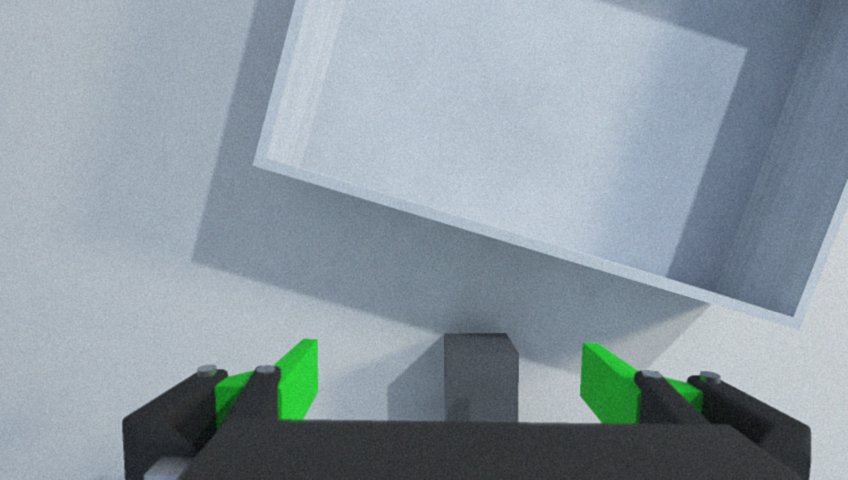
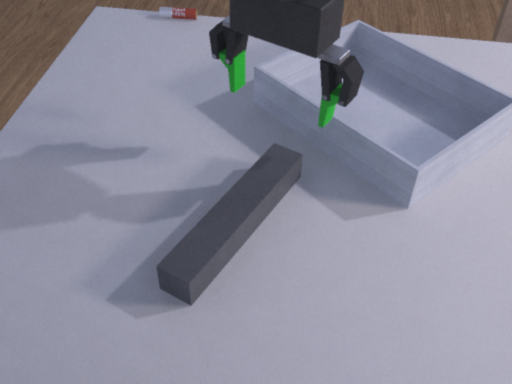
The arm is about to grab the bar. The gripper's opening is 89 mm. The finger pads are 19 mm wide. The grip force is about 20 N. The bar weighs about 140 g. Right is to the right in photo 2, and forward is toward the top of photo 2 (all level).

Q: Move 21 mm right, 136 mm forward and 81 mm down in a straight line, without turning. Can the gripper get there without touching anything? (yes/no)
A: no
